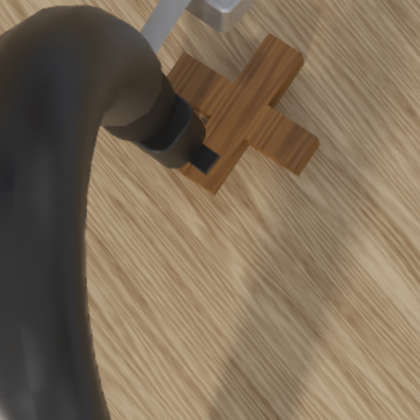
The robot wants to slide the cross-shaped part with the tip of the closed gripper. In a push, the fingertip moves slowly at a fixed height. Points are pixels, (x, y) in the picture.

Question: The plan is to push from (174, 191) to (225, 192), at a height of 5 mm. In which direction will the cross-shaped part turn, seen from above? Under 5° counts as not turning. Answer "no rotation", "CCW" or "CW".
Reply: CCW
